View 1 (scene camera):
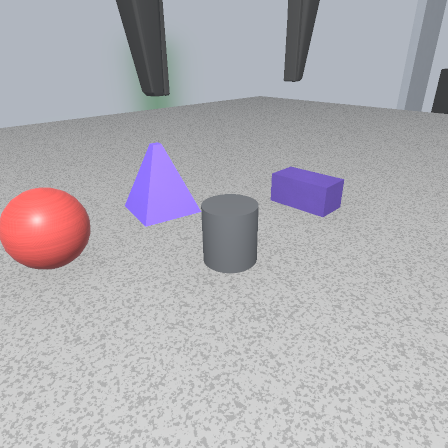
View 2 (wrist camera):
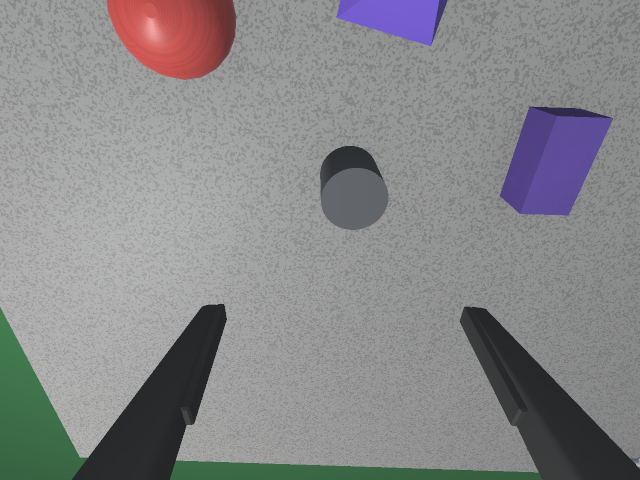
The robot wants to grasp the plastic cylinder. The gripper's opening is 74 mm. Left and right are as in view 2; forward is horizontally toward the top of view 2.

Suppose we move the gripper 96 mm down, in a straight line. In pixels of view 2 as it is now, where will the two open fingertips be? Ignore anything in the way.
(265, 190) and (398, 192)

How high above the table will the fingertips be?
-5 mm

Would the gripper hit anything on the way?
Yes

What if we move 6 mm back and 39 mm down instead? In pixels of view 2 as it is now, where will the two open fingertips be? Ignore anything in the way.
(249, 255) and (424, 258)

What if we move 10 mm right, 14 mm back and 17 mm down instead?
(268, 306) and (463, 308)

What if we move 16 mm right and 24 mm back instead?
(282, 363) and (492, 364)

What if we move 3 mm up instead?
(223, 318) and (464, 320)
